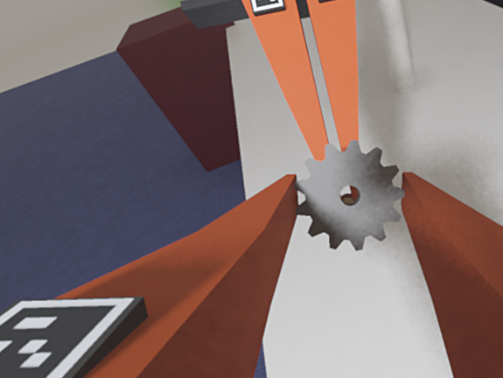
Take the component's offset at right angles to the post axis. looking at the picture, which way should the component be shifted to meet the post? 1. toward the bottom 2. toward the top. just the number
1
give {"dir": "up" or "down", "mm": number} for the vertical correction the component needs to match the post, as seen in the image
{"dir": "down", "mm": 5}
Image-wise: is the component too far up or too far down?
Too far up
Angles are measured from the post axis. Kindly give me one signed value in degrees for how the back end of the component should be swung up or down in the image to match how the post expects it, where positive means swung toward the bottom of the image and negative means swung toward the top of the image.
-5°
